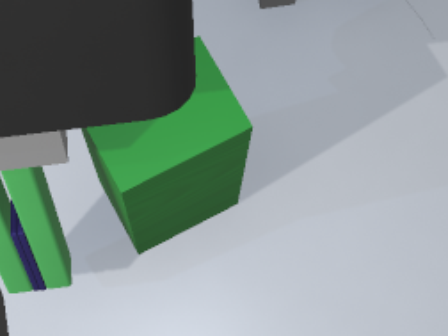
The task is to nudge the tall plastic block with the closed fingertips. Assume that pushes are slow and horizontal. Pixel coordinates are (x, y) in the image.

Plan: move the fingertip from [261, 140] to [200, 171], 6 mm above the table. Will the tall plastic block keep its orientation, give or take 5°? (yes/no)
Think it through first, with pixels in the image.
In the image, it goes mostly left.
The center of mass is at [165, 158]. Projected to the push's height, it's at [168, 188].
The push's line passes through the center of mass.
Pushing left, through the center of mass, slides it with almost no turn.
Answer: yes
